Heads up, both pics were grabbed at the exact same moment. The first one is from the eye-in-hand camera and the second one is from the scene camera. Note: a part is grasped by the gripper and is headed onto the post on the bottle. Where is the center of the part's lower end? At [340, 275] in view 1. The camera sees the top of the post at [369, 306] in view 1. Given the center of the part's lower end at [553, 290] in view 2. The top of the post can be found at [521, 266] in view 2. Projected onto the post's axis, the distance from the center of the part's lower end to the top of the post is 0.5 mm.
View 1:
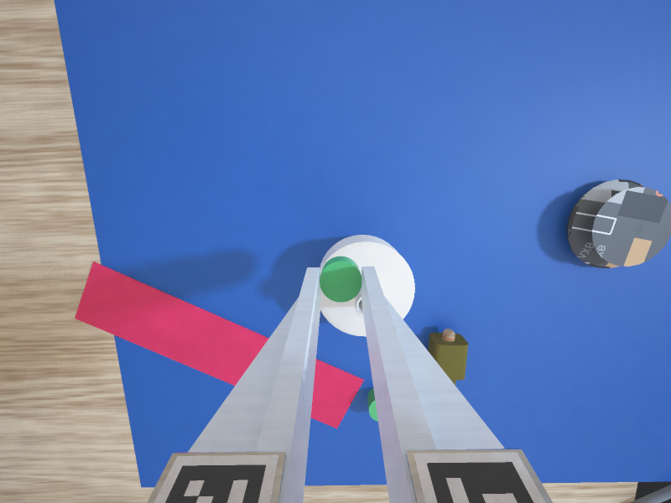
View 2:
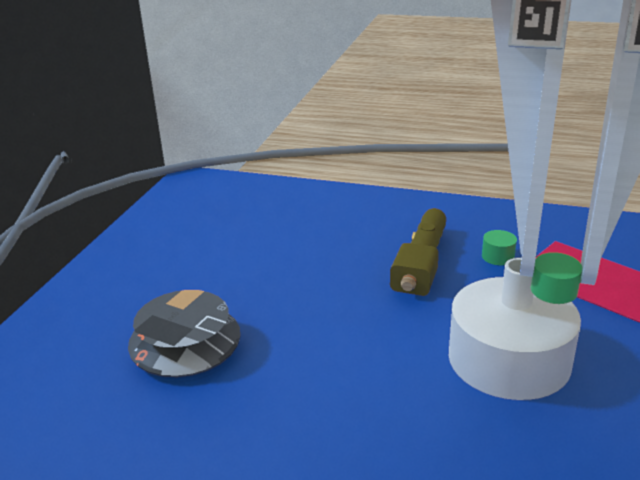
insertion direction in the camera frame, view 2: [0.03, 0.86, 0.51]
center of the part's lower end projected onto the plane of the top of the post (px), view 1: [340, 274]
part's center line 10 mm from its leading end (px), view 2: [557, 268]
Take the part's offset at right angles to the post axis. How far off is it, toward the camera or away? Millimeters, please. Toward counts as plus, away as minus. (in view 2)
+14.6 mm
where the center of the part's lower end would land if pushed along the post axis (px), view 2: [553, 291]
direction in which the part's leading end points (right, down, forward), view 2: [0.04, 0.84, 0.54]
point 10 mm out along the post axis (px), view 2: [524, 244]
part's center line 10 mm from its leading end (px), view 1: [340, 280]
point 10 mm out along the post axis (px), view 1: [372, 315]
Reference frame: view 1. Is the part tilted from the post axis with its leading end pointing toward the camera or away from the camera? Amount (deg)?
2 deg away
